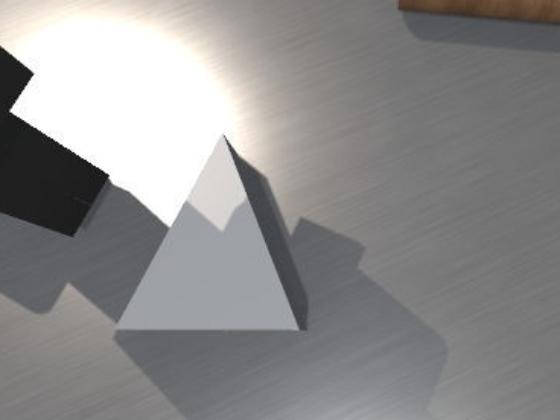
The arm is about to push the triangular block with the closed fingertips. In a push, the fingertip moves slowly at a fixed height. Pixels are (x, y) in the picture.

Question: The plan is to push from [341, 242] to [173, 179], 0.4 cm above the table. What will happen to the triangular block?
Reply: It slides, and turns counterclockwise by about 40° (seen from above).
